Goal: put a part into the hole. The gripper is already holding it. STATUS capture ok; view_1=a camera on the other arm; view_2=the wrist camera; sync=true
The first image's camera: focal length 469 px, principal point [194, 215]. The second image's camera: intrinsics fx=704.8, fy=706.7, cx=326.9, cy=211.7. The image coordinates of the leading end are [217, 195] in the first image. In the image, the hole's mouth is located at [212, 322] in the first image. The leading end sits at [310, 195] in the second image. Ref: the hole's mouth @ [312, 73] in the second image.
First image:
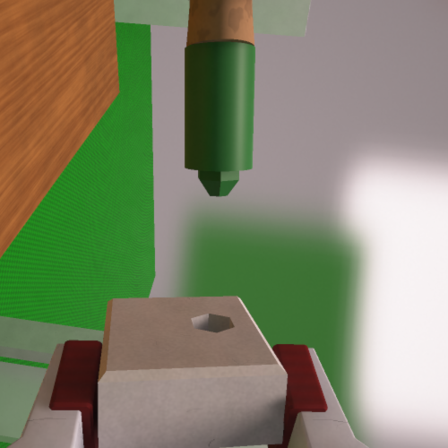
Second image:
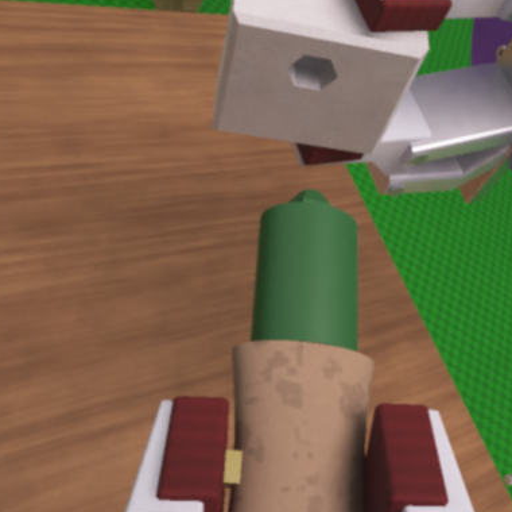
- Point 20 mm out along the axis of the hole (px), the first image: [216, 236]
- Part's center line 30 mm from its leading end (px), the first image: [219, 48]
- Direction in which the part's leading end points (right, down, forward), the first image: [0.00, 0.98, 0.19]
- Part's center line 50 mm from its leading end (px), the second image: [298, 495]
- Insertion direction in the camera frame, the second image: [0.00, -0.85, 0.53]
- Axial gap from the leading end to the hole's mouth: 29 mm
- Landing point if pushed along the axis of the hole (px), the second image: [312, 73]
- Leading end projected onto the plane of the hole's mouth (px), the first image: [212, 322]
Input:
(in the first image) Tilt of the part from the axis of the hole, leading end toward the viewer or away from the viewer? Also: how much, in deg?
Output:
0°
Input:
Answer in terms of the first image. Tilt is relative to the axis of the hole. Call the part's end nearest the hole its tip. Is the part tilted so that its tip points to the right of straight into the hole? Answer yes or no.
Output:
yes
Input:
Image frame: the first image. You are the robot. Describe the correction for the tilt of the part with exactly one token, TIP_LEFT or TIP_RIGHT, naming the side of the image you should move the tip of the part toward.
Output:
TIP_LEFT
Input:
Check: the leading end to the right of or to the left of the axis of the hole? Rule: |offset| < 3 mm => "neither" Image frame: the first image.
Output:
neither
